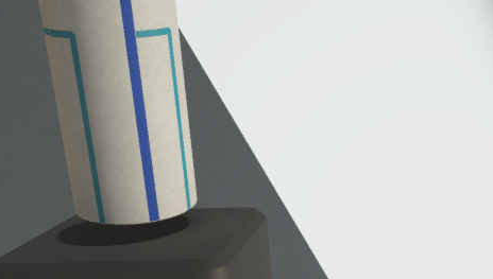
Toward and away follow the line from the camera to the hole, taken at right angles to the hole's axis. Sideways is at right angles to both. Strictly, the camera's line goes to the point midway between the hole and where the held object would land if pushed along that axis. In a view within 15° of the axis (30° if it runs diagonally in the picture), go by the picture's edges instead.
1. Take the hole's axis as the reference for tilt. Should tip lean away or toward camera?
toward
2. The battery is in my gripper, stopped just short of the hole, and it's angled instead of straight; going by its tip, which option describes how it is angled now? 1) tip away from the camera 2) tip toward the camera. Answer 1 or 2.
1
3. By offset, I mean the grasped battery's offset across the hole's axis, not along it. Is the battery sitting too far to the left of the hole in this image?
No
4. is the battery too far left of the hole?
no
